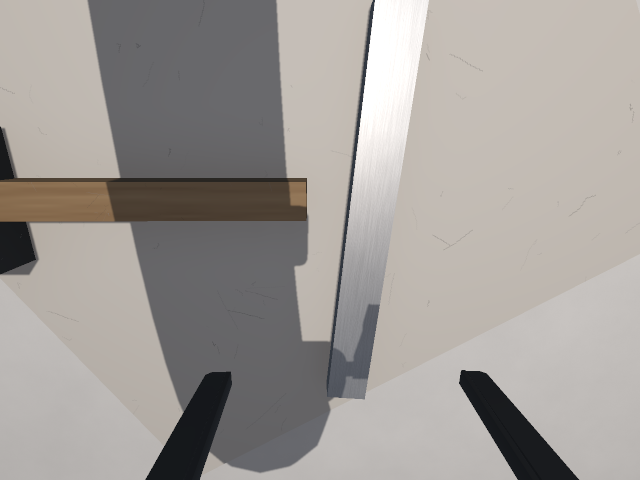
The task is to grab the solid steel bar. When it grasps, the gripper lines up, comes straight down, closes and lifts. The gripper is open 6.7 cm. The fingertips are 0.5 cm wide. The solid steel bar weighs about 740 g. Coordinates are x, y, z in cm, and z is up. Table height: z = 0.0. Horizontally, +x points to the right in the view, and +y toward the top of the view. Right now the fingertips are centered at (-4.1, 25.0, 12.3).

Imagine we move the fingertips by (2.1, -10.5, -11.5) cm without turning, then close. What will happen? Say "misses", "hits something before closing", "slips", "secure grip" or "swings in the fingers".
swings in the fingers
